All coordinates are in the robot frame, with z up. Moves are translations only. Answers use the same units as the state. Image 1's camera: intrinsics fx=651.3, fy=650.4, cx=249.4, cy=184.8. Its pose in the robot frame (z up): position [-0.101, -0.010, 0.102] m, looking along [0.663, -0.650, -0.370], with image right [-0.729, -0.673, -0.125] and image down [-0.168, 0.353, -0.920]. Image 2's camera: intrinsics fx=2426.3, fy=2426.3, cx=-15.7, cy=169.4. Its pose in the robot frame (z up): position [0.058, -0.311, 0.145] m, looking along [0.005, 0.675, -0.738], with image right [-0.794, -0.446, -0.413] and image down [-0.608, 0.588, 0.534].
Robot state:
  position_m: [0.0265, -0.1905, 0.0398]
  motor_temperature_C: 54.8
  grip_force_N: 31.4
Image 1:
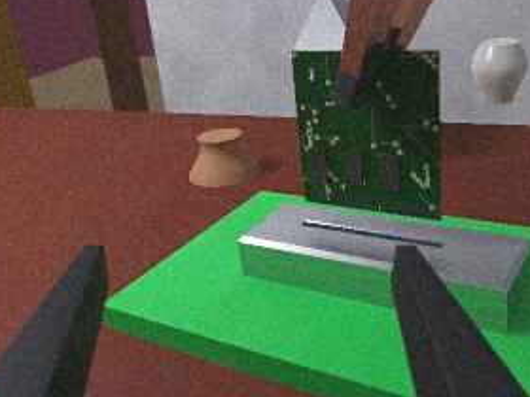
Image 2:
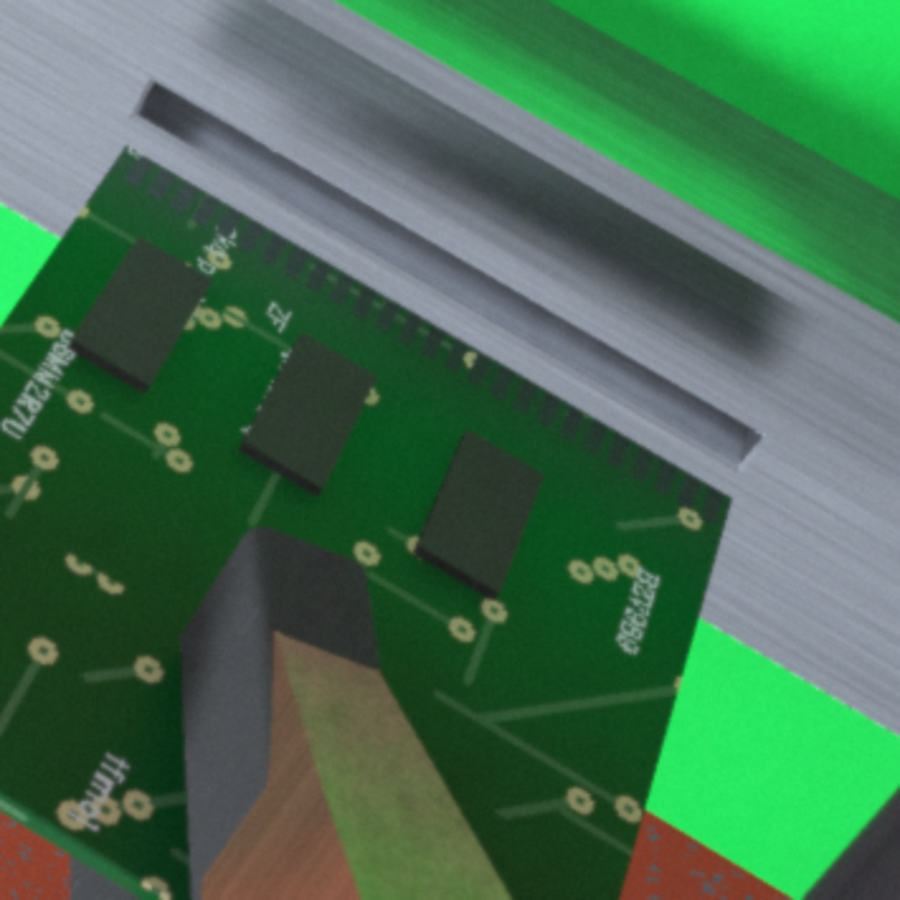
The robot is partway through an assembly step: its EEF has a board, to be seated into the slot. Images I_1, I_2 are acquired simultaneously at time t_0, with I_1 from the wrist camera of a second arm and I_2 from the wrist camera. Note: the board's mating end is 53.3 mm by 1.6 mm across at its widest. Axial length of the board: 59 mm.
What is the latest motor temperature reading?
54.8 C

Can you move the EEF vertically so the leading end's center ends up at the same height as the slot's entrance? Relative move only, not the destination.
[0.0000, 0.0000, -0.0087]
